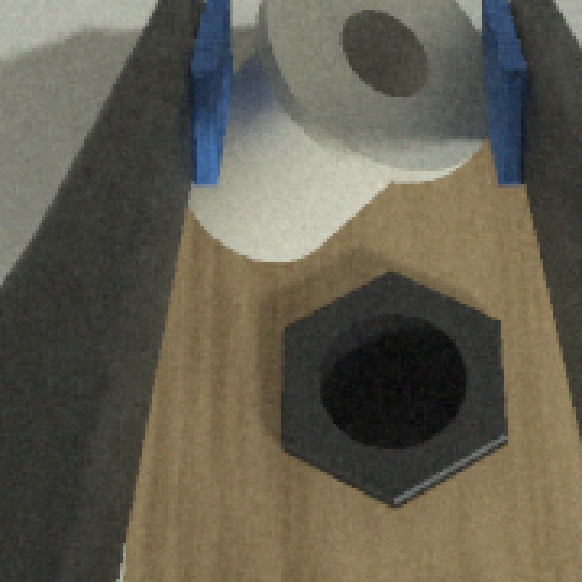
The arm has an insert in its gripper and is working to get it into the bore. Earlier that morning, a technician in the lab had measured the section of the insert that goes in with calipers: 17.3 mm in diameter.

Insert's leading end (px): (257, 181)
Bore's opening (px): (392, 380)
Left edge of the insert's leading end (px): (177, 169)
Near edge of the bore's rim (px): (404, 448)
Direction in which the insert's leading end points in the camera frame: [-0.49, 0.53, 0.69]
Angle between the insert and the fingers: 61 degrees
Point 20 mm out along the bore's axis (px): (384, 295)
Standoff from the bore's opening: 47.0 mm

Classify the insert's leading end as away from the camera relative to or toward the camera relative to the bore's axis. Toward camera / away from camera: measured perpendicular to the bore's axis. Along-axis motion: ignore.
Toward

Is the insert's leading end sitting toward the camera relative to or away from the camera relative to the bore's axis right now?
Toward

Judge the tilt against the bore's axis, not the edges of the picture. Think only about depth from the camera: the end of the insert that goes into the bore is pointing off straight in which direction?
Away from the camera

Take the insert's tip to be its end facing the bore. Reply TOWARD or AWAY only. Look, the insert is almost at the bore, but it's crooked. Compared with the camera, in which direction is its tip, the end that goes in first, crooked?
AWAY

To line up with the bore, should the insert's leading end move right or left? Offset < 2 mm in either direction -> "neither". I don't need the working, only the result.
Right
